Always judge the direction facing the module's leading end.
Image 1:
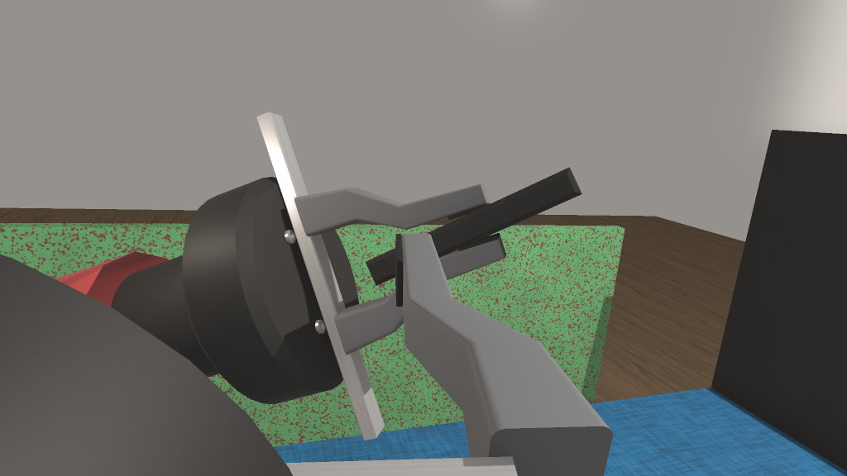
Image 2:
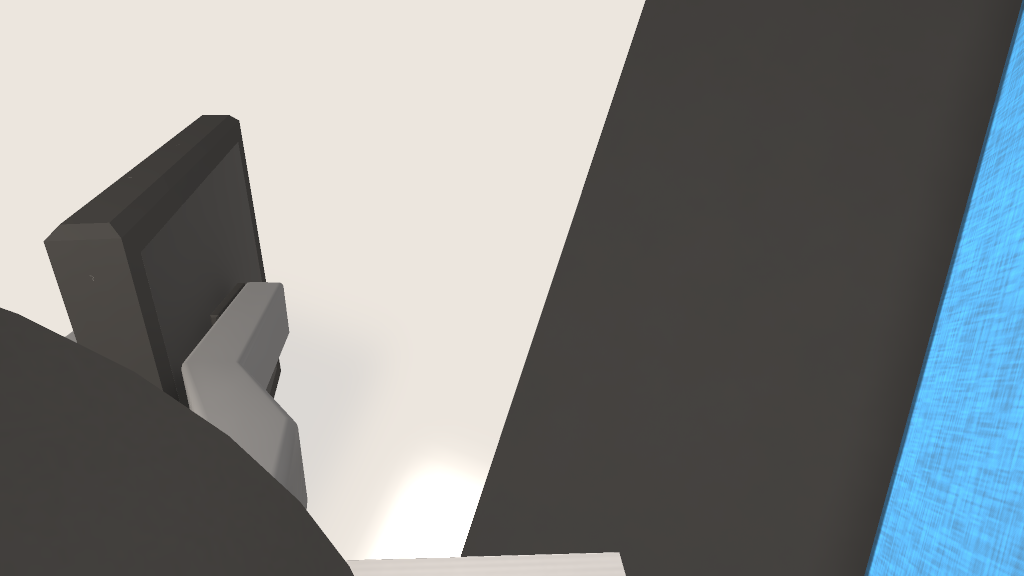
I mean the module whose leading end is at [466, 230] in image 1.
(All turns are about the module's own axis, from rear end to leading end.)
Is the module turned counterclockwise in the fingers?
yes
